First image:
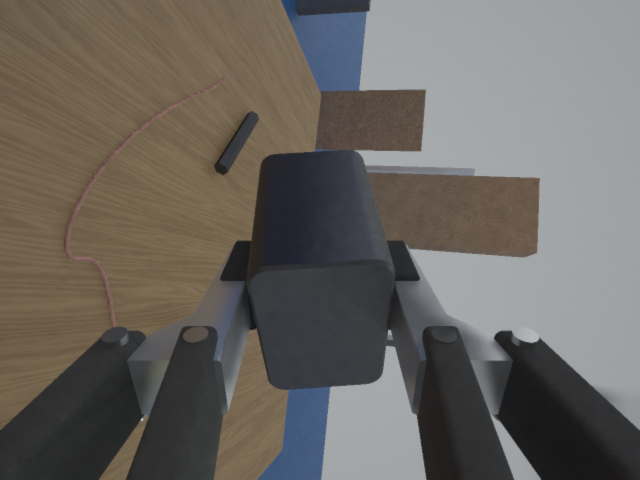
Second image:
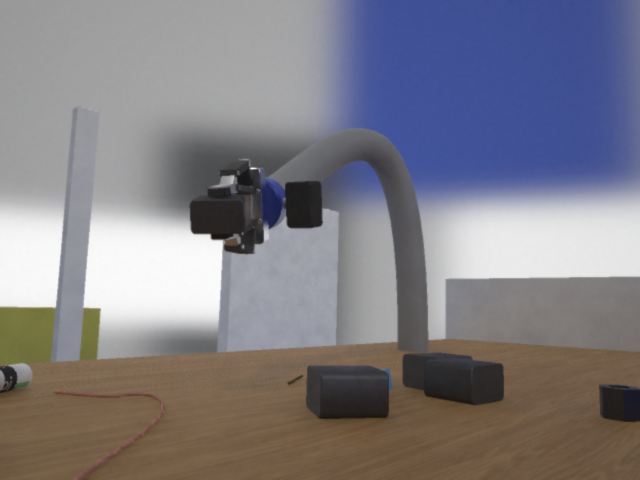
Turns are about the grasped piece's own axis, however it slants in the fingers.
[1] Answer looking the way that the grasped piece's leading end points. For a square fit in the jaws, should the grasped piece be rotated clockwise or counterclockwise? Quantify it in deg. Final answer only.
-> Clockwise, 2 degrees

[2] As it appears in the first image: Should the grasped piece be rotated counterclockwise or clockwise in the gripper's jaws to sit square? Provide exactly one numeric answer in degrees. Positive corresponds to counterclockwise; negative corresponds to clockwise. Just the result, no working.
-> -2

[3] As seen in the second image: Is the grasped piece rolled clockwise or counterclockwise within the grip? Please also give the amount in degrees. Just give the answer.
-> Clockwise, 2 degrees

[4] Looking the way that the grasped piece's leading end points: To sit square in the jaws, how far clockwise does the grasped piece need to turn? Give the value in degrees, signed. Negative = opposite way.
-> 2
